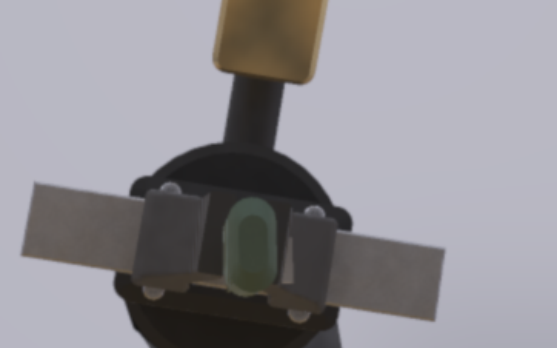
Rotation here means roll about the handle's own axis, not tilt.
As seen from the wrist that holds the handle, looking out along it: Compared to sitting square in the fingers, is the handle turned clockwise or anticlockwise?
Clockwise
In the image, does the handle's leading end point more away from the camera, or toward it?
Toward
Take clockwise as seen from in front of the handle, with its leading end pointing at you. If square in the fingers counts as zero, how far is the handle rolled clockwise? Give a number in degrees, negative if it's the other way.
-11.0
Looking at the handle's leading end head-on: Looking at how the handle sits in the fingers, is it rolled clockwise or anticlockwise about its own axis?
Anticlockwise
